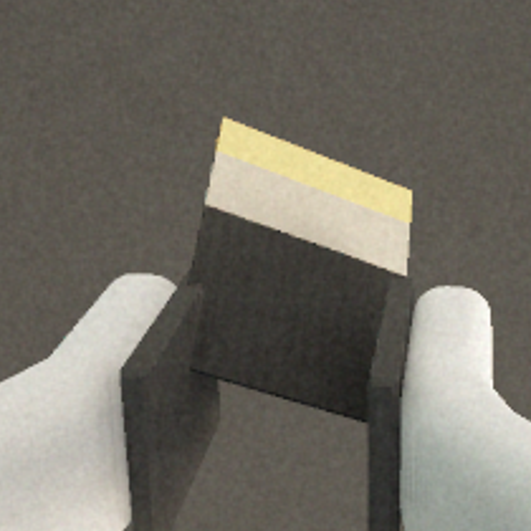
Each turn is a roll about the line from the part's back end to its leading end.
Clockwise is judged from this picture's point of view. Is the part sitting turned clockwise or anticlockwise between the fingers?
Clockwise
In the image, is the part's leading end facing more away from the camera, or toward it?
Away
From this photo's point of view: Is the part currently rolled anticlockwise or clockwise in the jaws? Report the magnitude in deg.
27.1 degrees clockwise
